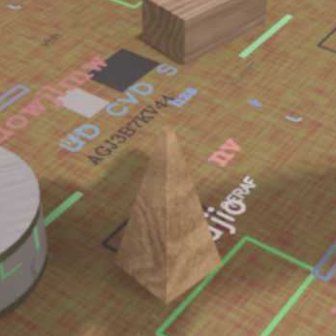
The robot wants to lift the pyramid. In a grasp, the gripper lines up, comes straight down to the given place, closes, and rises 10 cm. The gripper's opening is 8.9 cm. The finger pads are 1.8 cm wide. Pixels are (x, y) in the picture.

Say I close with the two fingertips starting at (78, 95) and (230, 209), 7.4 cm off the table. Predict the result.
The fingers miss it, and close on air.
